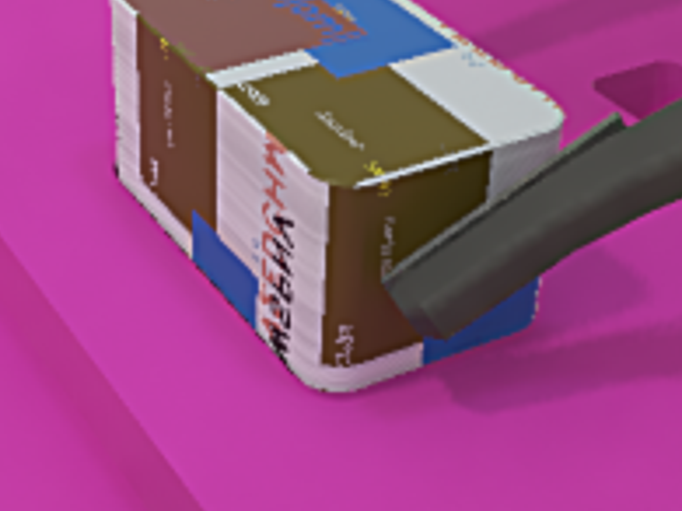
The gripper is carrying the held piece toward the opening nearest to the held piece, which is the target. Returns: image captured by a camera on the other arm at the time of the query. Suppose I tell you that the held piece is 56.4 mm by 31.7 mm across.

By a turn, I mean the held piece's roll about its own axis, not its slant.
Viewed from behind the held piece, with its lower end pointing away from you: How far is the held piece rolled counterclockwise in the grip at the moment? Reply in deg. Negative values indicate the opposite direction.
10.9
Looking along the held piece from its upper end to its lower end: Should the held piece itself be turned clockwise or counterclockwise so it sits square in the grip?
Clockwise
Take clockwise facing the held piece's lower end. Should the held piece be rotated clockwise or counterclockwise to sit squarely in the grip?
Counterclockwise
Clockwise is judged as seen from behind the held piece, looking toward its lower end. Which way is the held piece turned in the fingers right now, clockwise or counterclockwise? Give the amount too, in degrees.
Counterclockwise, 10.9°
